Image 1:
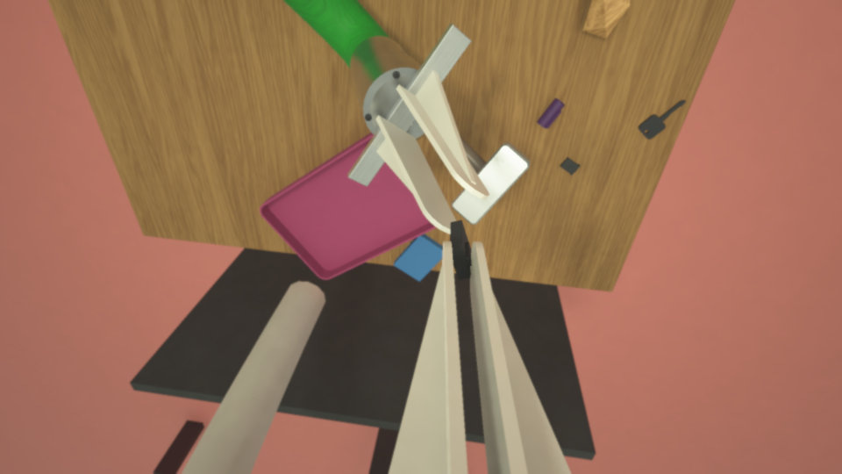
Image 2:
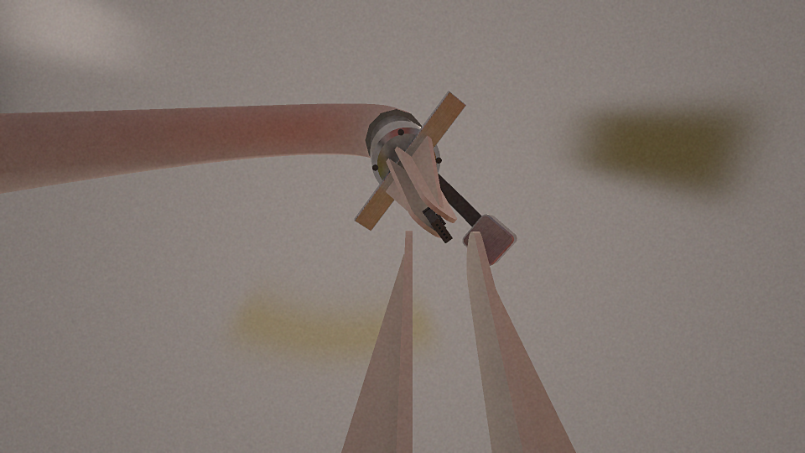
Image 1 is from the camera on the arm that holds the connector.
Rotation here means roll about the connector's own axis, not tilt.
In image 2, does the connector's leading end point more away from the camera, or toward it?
toward

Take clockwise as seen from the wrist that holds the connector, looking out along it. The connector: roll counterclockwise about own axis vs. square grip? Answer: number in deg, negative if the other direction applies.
18
